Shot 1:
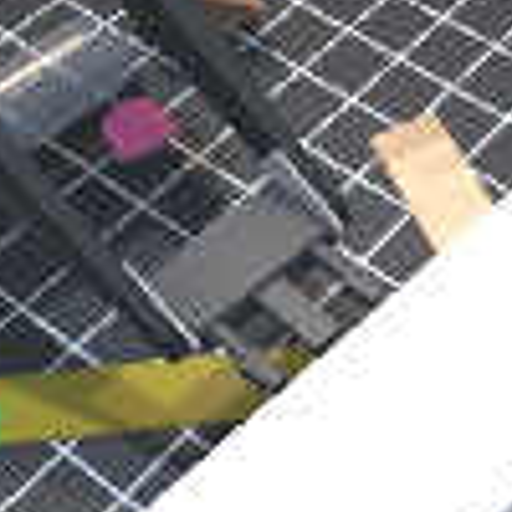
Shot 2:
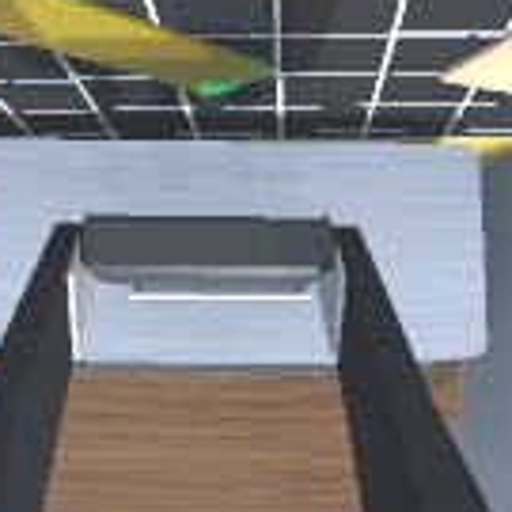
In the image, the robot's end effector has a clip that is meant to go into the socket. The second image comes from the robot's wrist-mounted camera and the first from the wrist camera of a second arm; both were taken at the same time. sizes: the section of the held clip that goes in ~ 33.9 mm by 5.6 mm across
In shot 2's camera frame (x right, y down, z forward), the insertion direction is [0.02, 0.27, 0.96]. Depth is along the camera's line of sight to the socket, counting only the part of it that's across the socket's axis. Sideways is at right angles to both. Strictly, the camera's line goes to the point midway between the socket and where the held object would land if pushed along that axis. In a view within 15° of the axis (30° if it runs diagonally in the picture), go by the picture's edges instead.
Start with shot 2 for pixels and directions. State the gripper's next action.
Shift the clip 2.9 mm right. Then slide it straight in.
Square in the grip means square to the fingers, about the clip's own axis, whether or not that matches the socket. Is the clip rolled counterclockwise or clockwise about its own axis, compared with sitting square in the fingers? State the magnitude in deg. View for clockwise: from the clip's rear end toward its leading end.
0 deg
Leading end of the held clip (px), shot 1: x=332, y=345
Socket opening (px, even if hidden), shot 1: x=361, y=351
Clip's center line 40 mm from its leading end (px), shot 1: x=210, y=240
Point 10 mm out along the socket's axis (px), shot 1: x=328, y=324
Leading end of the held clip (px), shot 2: x=205, y=273
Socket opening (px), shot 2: x=219, y=277
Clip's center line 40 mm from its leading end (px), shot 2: x=207, y=244
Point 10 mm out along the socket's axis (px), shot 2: x=220, y=271
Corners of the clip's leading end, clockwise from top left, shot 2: x=126, y=257, x=284, y=259, x=284, y=288, x=125, y=286
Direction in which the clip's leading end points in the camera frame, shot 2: [0.01, 0.26, 0.97]
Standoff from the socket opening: 5.6 mm
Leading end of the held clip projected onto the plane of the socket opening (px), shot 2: x=205, y=276
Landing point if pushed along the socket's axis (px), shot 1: x=351, y=361
